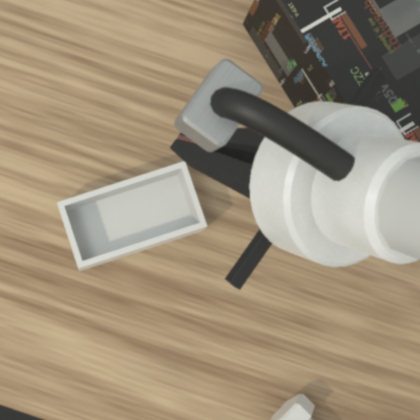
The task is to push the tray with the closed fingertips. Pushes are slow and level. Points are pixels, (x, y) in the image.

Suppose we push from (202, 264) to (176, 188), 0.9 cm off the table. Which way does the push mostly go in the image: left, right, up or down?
up

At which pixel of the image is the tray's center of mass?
(130, 217)

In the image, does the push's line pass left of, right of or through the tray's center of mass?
Right of it

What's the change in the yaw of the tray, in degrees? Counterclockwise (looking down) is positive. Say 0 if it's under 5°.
37
